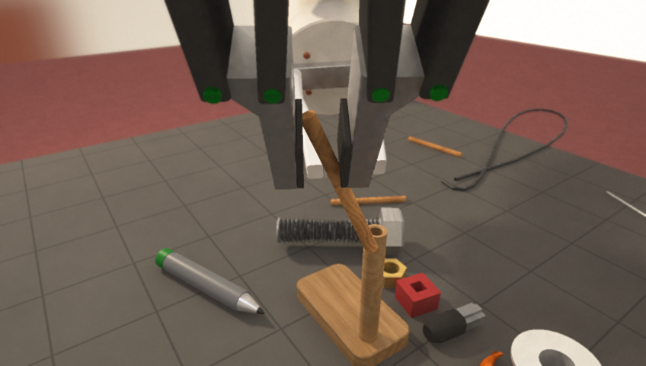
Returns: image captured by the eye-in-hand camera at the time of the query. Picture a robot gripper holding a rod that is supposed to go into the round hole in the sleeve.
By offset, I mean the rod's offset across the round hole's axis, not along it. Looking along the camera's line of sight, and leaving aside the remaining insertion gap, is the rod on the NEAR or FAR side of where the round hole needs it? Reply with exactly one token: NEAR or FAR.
NEAR

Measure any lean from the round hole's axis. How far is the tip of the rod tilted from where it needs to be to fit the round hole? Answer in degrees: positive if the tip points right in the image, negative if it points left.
+20°

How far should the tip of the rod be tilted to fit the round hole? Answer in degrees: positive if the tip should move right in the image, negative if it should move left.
-20°

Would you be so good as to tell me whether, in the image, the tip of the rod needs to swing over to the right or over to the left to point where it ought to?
It needs to swing 20° over to the left.

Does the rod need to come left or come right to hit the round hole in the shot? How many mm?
Right, 1.3 mm

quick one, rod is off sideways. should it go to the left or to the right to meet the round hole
to the right

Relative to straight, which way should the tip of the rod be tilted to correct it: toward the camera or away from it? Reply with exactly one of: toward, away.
toward
